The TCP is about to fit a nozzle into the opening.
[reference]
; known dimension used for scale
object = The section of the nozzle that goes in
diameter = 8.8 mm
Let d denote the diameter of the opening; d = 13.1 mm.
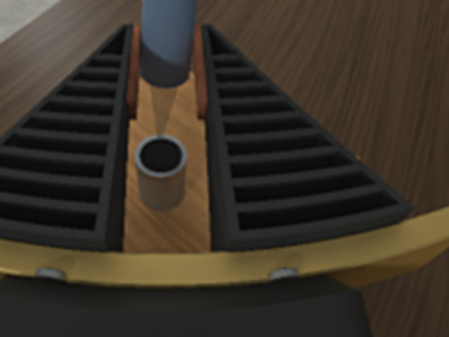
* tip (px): (159, 136)
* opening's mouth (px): (160, 155)
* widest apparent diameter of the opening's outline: 43 px
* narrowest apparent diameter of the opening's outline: 35 px
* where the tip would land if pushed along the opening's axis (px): (160, 142)
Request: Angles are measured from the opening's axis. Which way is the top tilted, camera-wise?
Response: Away from the camera.
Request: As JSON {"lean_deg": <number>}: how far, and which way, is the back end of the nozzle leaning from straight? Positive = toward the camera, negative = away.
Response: {"lean_deg": -11}
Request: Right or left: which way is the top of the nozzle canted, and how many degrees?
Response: Right, 4 degrees
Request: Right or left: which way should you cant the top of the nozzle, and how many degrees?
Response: Left, 4 degrees
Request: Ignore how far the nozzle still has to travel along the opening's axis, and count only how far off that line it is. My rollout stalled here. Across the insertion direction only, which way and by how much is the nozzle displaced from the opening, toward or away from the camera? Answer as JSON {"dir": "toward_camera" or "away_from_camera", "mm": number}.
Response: {"dir": "away_from_camera", "mm": 4.7}
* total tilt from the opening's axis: 11 deg
